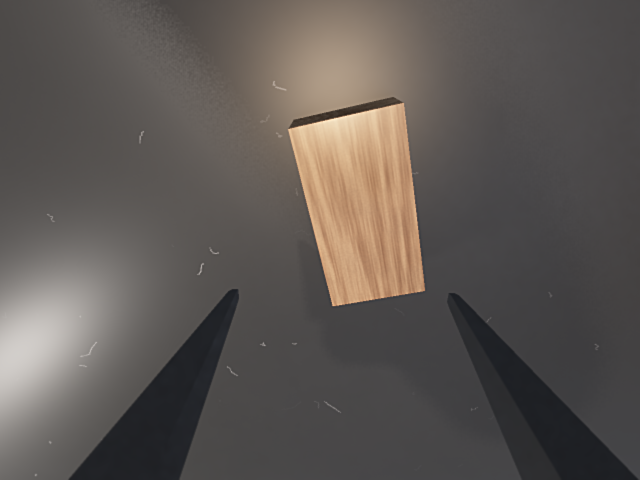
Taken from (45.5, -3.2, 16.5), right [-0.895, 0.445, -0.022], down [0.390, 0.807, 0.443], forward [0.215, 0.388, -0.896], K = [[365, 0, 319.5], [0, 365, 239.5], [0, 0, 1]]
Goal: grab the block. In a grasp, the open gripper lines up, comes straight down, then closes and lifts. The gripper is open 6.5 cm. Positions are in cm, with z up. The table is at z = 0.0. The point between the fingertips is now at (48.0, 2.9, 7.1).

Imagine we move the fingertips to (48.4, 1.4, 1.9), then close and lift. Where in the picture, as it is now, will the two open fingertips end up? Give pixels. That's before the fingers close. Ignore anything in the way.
(239, 202) and (392, 204)

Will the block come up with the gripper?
No

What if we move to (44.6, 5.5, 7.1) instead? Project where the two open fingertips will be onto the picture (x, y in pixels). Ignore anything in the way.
(371, 318) and (576, 322)

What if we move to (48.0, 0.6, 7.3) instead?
(195, 238) and (425, 242)
